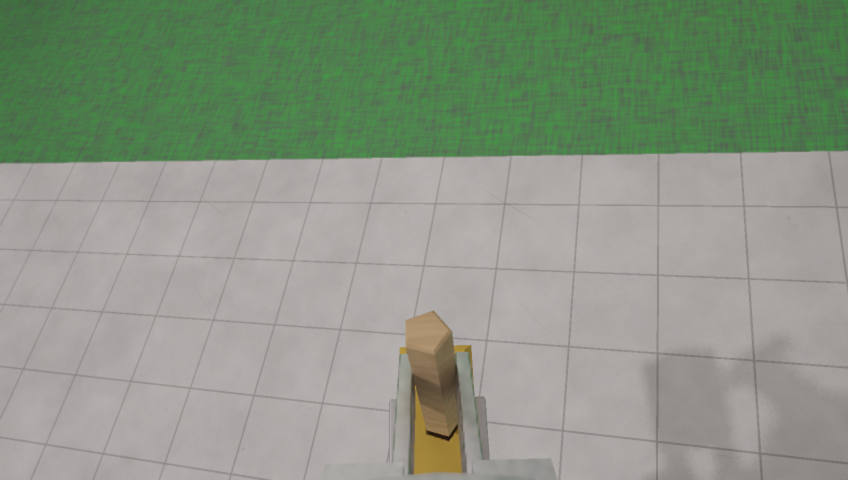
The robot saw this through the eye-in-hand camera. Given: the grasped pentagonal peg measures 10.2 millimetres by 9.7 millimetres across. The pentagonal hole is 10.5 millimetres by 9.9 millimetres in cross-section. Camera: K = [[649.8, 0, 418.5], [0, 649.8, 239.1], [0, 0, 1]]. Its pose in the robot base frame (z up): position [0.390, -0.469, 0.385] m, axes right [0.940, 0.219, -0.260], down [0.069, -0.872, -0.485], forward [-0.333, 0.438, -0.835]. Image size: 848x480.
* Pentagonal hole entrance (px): (442, 421)
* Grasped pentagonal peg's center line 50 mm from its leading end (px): (427, 340)
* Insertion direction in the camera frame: [0.05, 0.49, 0.87]
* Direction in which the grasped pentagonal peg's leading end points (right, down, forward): [0.09, 0.56, 0.82]
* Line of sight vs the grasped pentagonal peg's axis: 19°
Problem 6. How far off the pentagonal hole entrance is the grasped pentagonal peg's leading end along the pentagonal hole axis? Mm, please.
Unclear from nearly end-on: roughly 0 to 19 mm. A look from the side would settle it.
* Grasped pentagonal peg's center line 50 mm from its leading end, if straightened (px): (437, 358)
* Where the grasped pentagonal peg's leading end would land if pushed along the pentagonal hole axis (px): (442, 421)
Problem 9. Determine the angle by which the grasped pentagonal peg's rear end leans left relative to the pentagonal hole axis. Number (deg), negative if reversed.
2
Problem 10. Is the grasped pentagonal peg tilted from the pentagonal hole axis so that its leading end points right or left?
Right
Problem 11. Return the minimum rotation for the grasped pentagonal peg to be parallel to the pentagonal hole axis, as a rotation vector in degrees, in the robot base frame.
[4, 3, -1]
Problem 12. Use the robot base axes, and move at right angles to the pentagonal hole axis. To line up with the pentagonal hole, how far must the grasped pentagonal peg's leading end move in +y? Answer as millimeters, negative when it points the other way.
-0.1
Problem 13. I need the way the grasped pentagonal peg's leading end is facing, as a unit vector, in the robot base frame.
[-0.15, -0.11, -0.98]
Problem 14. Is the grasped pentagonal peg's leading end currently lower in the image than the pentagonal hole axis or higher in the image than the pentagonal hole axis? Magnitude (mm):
Higher, 0.1 mm
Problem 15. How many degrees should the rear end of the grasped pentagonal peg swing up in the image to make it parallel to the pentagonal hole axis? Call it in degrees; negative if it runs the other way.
-5
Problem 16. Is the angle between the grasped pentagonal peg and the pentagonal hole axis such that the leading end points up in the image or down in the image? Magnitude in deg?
Down, 5°
